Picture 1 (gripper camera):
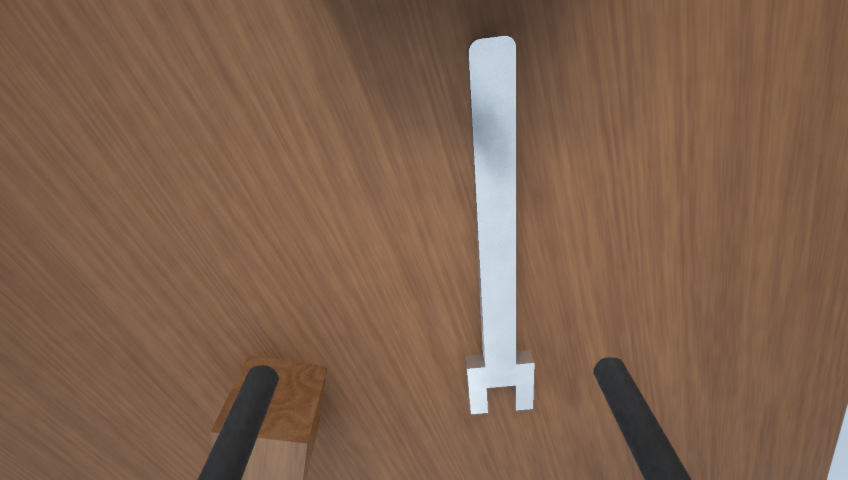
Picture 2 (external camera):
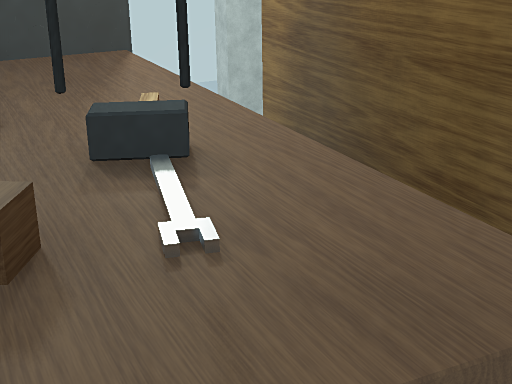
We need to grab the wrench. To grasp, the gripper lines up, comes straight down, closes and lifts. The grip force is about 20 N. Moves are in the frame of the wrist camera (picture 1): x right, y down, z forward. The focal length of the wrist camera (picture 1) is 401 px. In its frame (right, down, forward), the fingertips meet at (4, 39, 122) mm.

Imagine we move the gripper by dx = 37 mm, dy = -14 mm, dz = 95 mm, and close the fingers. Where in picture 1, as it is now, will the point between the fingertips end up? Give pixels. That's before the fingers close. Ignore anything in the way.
(499, 286)

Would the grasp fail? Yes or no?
No

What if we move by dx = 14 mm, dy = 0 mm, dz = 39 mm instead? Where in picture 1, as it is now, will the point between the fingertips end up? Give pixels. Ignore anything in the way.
(466, 337)

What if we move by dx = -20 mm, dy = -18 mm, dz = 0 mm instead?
(369, 309)
